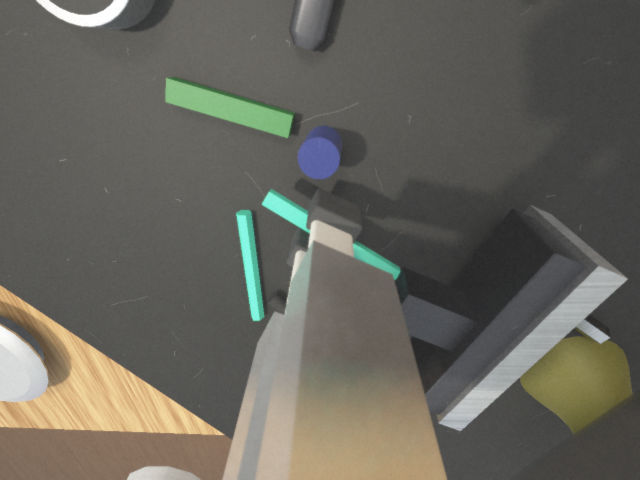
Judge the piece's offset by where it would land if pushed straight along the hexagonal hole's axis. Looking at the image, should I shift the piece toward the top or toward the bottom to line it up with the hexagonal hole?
Shift it toward the bottom of the image.
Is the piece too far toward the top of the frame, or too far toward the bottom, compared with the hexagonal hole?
Too far toward the top
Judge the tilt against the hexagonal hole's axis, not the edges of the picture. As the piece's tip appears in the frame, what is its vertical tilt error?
Tip tilted down
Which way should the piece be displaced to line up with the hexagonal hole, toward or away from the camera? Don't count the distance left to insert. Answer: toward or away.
toward
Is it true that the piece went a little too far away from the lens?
Yes
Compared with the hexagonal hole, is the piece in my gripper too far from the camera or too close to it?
It's too far from the camera.
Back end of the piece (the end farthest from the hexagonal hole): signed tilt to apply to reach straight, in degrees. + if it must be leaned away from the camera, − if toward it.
5°
